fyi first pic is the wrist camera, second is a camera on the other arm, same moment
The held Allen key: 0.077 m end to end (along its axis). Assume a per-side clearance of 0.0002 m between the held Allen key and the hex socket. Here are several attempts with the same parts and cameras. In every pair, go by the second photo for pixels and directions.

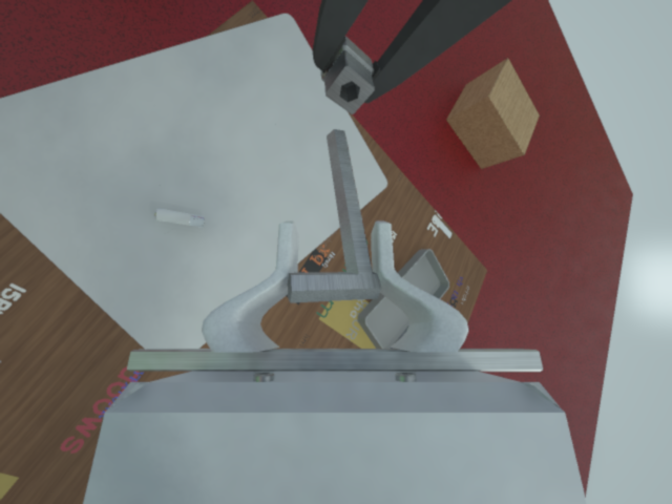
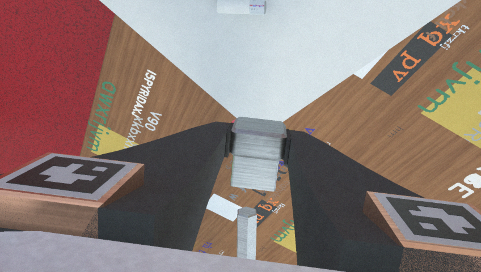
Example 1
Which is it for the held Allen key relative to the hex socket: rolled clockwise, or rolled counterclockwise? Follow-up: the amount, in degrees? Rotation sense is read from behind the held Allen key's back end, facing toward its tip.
counterclockwise, 21°
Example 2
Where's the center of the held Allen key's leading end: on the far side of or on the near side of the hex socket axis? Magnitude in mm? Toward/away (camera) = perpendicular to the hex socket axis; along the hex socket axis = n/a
far side, 10.7 mm
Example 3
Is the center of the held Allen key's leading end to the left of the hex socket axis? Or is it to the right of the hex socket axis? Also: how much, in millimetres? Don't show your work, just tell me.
left, 1.3 mm
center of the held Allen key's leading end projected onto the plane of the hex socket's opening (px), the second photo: (251, 169)
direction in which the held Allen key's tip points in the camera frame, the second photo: [0.01, -0.95, -0.32]

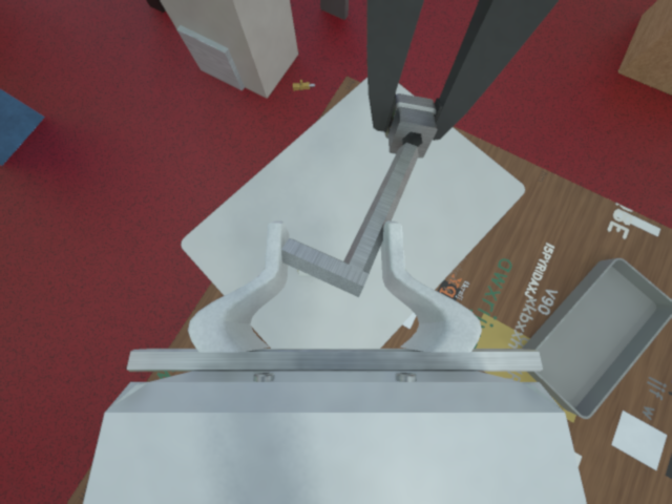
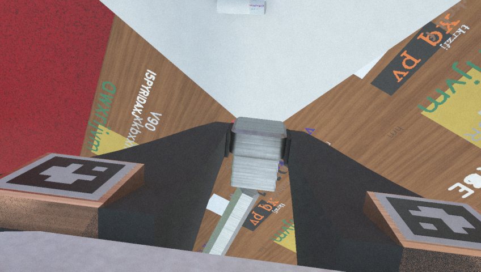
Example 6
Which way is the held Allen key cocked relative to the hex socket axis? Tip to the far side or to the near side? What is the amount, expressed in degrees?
near side, 6°
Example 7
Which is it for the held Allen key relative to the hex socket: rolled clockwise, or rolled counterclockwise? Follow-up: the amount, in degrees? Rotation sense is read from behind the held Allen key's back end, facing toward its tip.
counterclockwise, 2°
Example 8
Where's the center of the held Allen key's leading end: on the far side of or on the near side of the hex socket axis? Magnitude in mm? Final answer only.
far side, 2.0 mm
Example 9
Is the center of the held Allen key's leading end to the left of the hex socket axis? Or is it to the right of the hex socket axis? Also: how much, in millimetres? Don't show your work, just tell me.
left, 1.2 mm
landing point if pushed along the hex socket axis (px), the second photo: (250, 177)
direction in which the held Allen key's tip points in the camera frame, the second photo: [0.41, -0.81, -0.41]

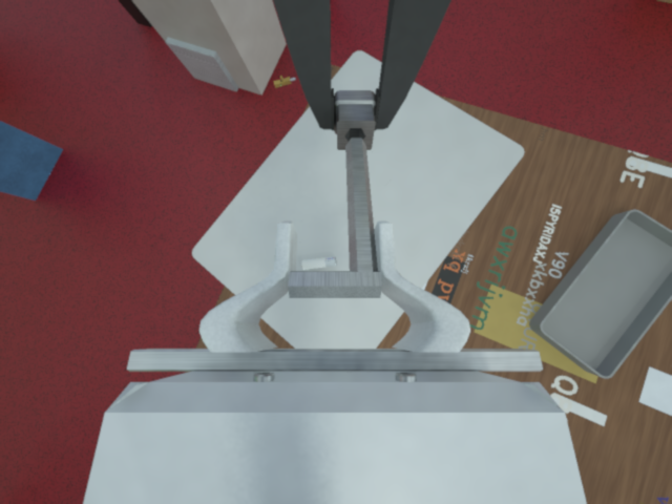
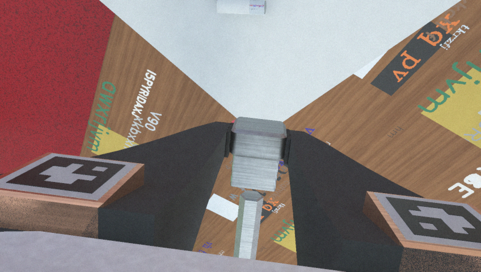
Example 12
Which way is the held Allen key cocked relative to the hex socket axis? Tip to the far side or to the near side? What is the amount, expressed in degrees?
0°
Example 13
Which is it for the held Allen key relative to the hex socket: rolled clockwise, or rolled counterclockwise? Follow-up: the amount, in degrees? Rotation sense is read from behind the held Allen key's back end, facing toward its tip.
0°
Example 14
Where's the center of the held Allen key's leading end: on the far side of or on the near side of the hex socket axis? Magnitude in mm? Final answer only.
0.0 mm
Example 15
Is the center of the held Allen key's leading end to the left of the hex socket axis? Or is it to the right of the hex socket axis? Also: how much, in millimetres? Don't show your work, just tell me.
0.0 mm
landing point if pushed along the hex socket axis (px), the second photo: (253, 180)
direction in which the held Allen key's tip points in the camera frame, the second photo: [0.09, -0.94, -0.32]
